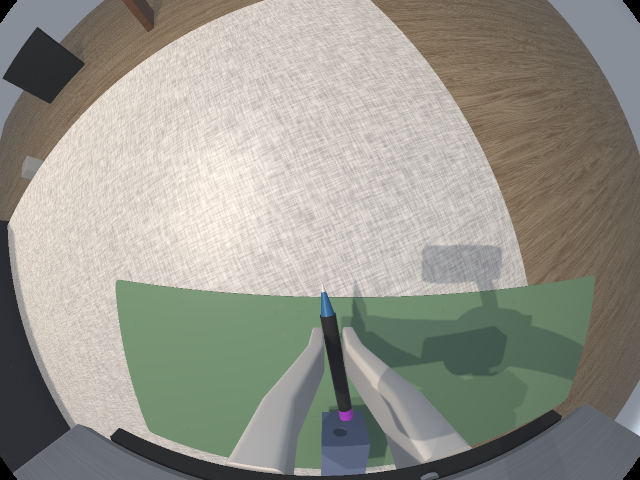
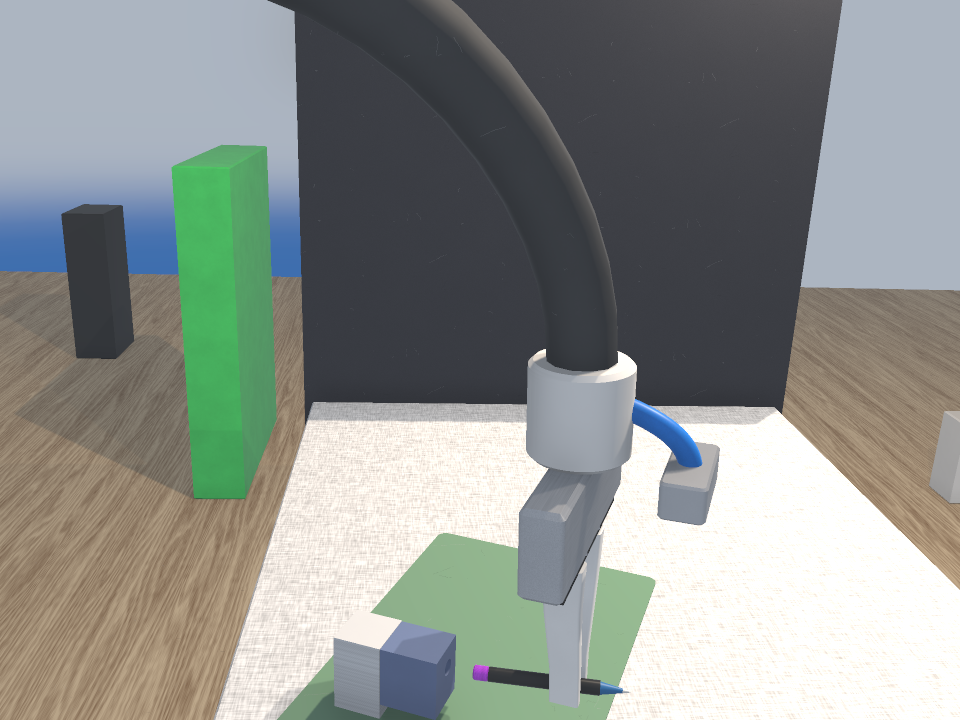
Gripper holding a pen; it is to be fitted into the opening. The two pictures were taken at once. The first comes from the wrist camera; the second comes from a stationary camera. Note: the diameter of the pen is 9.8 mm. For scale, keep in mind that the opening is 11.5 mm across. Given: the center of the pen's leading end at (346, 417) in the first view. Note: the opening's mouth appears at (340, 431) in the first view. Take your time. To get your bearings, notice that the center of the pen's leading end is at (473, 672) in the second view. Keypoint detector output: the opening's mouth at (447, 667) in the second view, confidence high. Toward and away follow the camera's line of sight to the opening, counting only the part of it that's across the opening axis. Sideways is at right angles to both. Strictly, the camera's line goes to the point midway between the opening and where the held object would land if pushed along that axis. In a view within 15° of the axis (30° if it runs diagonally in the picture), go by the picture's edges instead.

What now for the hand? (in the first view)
Swing the pen's tail end 10 deg right, pivoting on its leading end. Shift the pen 4.3 mm left and 4.0 mm farther from the camera. Then push it straight in.
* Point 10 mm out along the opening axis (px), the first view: (340, 423)
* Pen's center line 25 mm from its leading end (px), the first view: (342, 392)
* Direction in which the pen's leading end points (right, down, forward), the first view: [0.17, 0.98, -0.01]
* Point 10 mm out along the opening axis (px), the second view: (461, 670)
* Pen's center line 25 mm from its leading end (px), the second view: (510, 676)
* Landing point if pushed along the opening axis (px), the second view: (446, 665)
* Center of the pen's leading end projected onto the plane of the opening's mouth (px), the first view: (345, 435)
